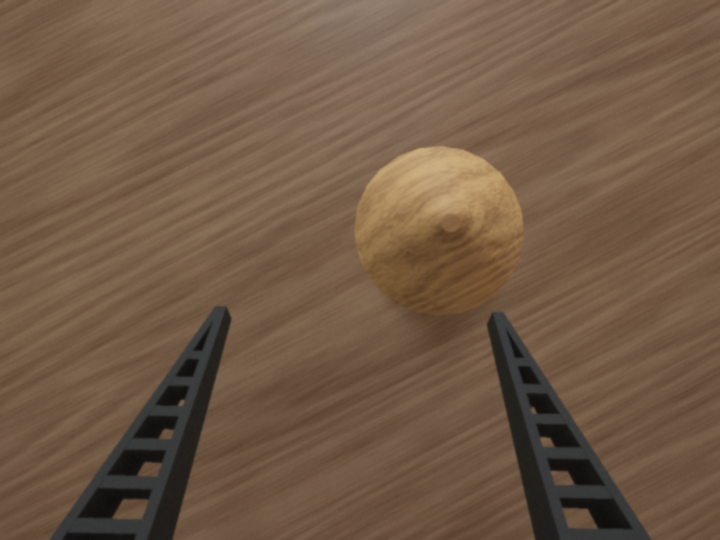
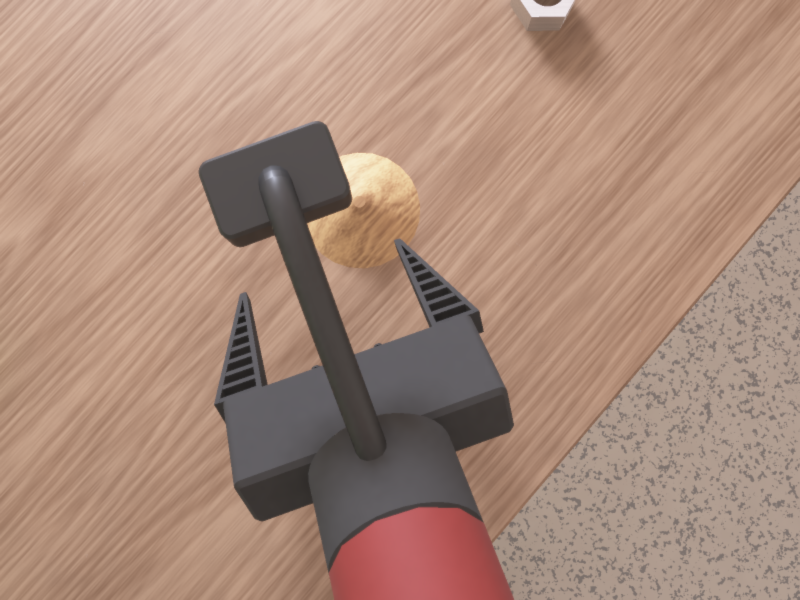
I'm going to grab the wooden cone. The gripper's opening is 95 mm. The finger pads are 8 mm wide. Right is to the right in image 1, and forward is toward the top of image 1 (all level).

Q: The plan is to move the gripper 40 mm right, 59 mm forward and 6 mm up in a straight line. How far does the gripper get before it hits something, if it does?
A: All the way
